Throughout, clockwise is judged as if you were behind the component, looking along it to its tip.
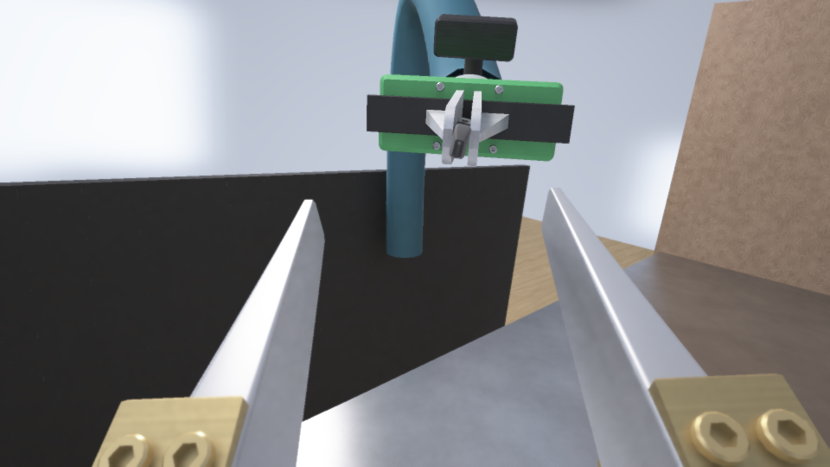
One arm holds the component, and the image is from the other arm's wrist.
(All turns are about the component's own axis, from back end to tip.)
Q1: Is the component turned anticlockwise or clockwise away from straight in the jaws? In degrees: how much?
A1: 10 degrees anticlockwise
